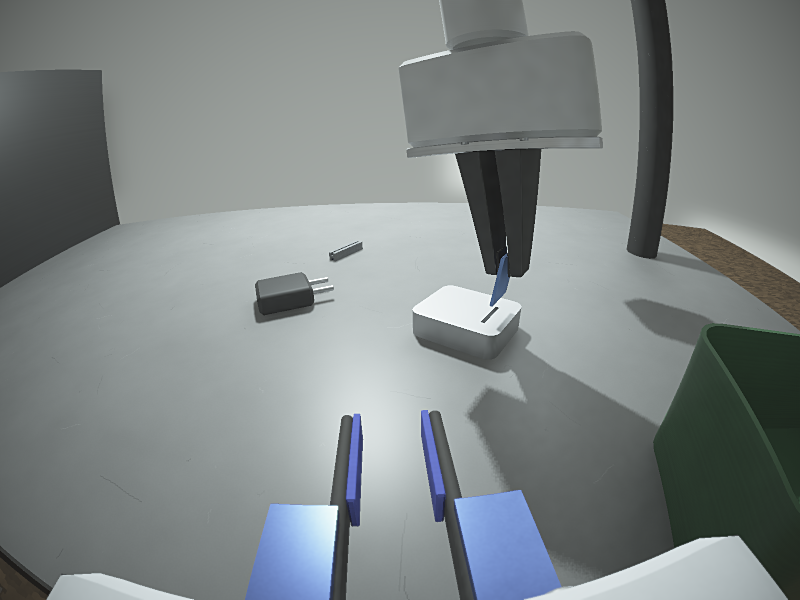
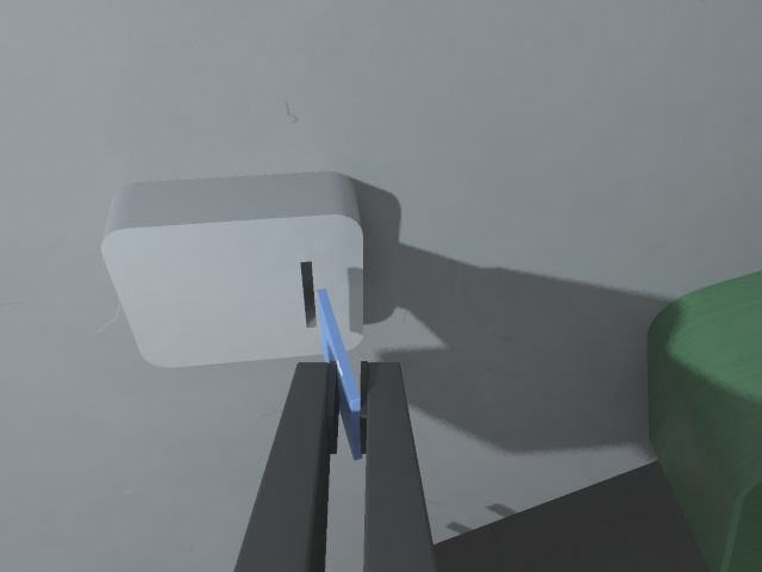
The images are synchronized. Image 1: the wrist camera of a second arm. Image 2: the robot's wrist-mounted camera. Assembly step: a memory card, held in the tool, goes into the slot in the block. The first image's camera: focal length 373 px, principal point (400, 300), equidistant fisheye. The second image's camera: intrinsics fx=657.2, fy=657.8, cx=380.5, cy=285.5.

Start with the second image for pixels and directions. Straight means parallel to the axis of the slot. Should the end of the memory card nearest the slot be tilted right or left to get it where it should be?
right
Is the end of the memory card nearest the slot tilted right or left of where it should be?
left
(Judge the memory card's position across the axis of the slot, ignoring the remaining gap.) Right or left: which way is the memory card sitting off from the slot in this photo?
right
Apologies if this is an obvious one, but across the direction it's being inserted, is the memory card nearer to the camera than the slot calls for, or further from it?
nearer
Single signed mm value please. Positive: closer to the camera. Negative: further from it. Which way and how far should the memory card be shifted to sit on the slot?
-2.1
